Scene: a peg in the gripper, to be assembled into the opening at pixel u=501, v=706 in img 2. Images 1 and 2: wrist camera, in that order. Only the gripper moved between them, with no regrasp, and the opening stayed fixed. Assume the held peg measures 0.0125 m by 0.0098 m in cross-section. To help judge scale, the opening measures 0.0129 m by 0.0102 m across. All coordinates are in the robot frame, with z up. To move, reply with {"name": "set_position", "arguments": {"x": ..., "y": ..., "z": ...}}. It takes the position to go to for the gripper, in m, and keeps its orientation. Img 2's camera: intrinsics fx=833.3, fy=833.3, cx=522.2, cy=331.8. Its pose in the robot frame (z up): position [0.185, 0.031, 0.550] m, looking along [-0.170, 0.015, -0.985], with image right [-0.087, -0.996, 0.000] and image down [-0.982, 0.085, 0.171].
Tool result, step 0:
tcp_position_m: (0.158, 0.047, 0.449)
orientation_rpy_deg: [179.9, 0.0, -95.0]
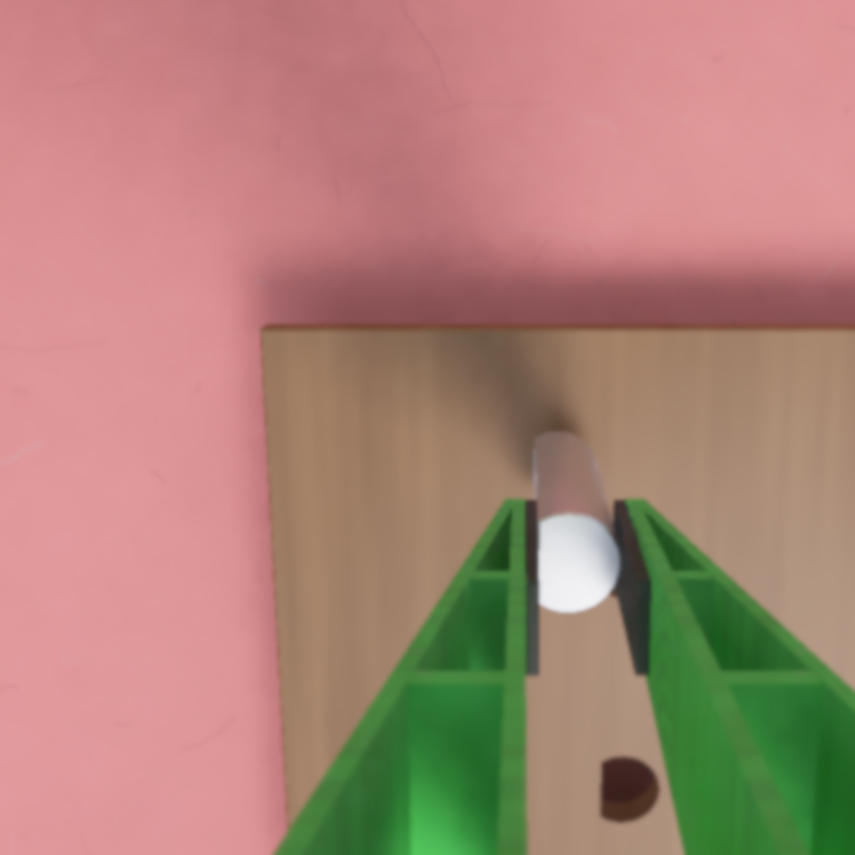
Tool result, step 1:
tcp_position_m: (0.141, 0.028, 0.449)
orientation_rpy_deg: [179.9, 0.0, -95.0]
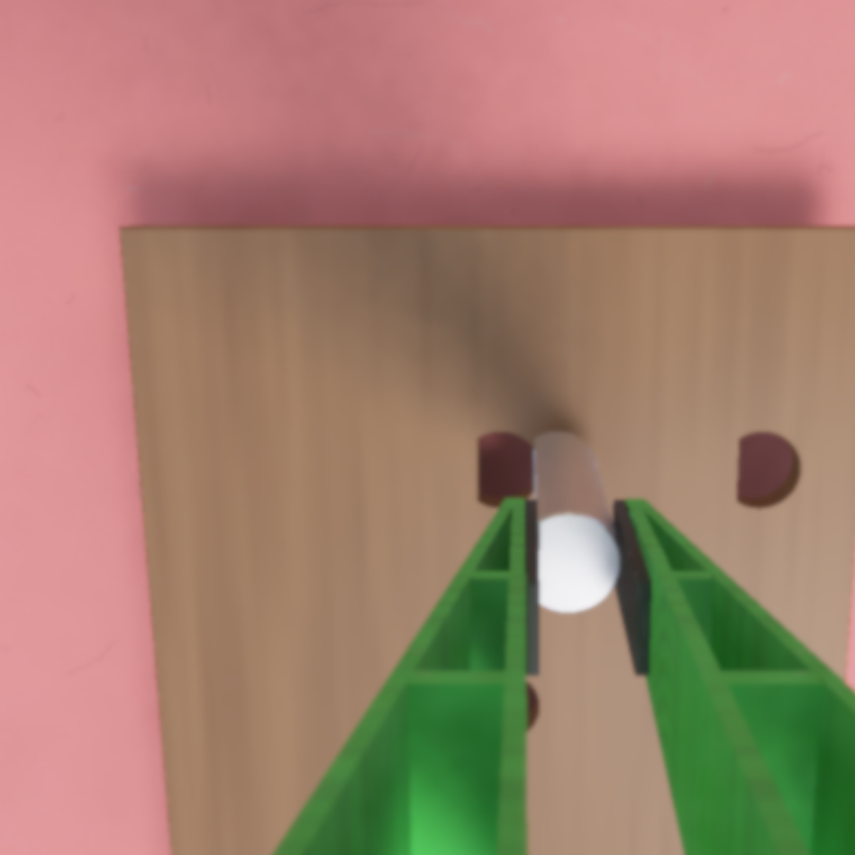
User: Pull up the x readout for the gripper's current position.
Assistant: 0.141 m
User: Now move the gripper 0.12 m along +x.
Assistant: {"name": "set_position", "arguments": {"x": 0.261, "y": 0.028, "z": 0.449}}
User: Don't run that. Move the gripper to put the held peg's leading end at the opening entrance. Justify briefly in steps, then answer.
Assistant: Now at (0.141, 0.028, 0.449)
Move by (-0.042, 0.013, -0.003)
x: 0.141 - 0.042 = 0.099
y: 0.028 + 0.013 = 0.041
z: 0.449 - 0.003 = 0.446
=> {"name": "set_position", "arguments": {"x": 0.099, "y": 0.041, "z": 0.446}}
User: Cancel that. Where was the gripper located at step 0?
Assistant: (0.158, 0.047, 0.449)
